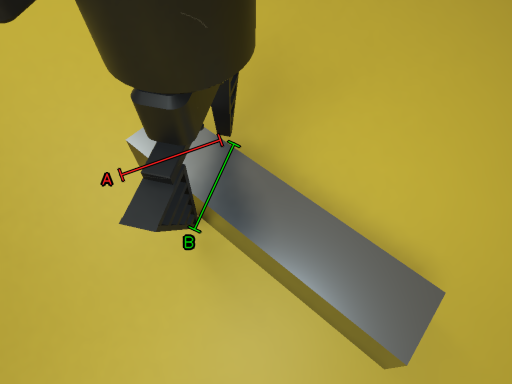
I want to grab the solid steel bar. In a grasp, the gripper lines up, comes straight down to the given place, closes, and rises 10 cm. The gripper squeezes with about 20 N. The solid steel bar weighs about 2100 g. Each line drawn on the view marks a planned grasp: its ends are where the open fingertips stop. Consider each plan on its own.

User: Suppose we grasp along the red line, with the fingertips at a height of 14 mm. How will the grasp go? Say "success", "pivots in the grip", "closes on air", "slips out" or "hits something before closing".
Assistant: pivots in the grip

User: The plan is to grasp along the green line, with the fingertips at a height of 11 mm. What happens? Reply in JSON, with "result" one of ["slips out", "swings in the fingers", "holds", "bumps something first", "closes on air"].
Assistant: {"result": "swings in the fingers"}

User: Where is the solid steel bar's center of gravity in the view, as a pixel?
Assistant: (262, 217)
